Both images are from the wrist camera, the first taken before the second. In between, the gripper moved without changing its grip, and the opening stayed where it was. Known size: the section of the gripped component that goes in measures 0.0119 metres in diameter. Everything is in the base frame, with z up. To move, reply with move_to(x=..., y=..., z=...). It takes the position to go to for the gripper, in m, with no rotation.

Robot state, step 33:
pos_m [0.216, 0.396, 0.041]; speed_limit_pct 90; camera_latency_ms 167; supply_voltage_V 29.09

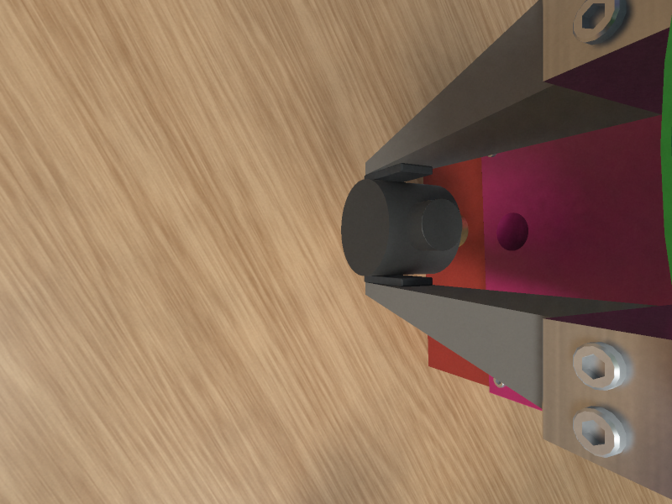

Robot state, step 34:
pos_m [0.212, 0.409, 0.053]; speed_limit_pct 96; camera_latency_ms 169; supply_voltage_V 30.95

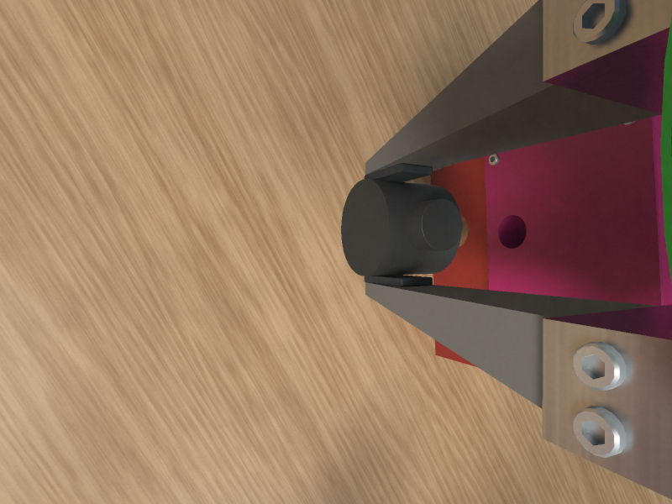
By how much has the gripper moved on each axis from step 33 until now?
[-0.004, 0.013, 0.012]
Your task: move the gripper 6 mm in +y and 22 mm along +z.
move_to(x=0.212, y=0.415, z=0.075)
